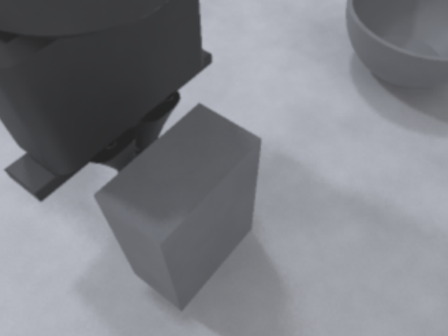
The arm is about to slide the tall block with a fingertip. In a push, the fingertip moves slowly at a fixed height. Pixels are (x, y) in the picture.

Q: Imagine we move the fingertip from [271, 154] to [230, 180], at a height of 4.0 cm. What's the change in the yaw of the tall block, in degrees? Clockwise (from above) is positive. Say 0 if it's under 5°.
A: 0
